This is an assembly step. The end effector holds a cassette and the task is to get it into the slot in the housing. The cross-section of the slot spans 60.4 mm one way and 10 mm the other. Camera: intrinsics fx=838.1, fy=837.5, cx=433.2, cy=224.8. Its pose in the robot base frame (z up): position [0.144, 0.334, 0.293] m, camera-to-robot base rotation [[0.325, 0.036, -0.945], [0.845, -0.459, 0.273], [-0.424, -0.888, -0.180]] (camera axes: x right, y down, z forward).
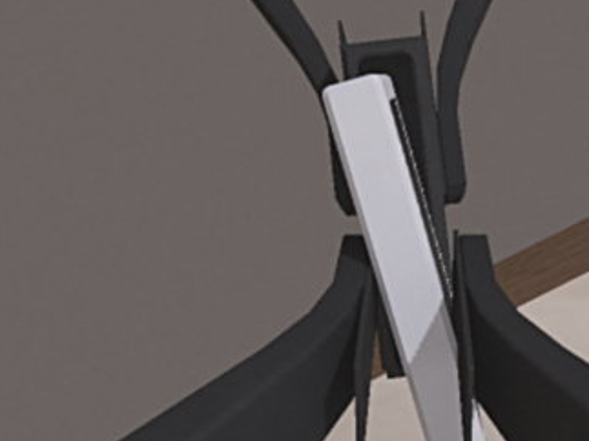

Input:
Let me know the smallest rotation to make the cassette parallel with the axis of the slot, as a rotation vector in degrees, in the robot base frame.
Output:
[0, 0, 1]
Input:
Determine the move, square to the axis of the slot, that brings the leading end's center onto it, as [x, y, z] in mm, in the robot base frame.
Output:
[-0.2, -0.4, 3.0]
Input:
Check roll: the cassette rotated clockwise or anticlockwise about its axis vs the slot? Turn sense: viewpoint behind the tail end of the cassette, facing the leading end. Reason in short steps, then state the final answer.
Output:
Across its leading end, its midline runs from (395, 238) to (428, 229)
Matched to the slot, that would run from (394, 236) to (428, 232)
So it's rolled about 9° anticlockwise
Final answer: Anticlockwise
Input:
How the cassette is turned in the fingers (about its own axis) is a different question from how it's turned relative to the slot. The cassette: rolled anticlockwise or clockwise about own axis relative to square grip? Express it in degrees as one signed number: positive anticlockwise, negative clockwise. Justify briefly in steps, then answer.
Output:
Across its leading end, its midline runs from (395, 238) to (428, 229)
Square in the fingers, that would run from (394, 234) to (428, 234)
So it's rolled about 16° anticlockwise
Final answer: 16
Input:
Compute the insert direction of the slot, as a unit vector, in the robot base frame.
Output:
[-0.95, 0.32, -0.02]
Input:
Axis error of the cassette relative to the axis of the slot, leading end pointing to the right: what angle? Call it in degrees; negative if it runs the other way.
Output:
1
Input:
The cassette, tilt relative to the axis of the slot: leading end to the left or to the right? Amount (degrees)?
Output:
1° right
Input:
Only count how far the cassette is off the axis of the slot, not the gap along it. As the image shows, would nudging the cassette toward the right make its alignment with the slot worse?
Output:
Yes
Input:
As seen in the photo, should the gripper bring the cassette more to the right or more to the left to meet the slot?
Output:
It should bring it more to the left.
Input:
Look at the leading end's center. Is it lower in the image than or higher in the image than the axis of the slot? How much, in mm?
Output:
2.5 mm lower
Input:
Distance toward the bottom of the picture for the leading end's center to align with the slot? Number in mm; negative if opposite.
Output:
-2.5
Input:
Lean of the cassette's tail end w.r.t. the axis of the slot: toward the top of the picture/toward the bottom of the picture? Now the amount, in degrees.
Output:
1° down
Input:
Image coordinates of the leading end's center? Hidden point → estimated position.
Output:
(411, 234)
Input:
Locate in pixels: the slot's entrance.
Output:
(402, 216)
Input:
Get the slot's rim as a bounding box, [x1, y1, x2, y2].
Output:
[356, 53, 446, 369]
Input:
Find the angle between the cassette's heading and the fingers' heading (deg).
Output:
12
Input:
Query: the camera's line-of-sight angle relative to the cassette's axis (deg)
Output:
11
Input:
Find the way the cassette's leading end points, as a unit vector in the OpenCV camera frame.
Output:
[-0.02, -0.18, 0.98]
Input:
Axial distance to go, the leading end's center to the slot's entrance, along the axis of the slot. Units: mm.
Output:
Can't tell exactly from nearly end-on: roughly 0 to 15 mm. A side view would help.
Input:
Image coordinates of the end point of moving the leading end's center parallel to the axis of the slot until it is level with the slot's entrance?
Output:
(411, 229)
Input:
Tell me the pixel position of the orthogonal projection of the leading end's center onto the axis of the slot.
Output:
(402, 220)
